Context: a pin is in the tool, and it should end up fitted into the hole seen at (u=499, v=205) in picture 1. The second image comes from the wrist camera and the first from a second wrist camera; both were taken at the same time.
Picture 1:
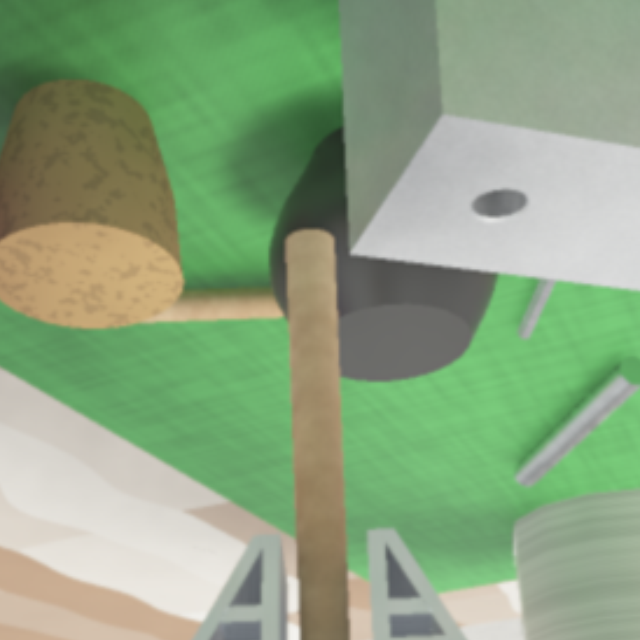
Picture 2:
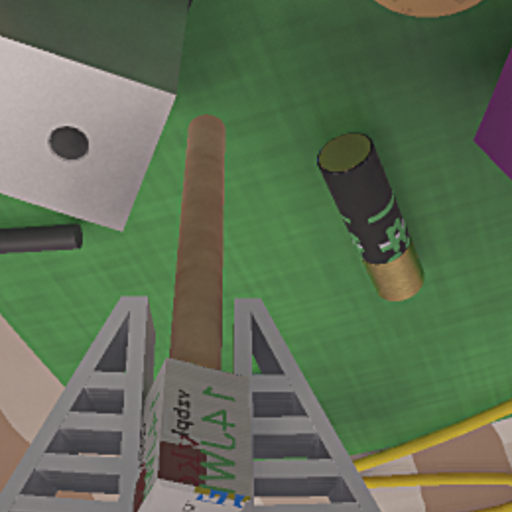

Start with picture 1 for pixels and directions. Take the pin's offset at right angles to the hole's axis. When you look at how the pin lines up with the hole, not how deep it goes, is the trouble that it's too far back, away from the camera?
Yes

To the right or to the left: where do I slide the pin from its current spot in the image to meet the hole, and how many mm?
To the right, 24.9 mm

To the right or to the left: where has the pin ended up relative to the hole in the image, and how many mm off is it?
To the left, 24.9 mm

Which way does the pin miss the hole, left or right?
left
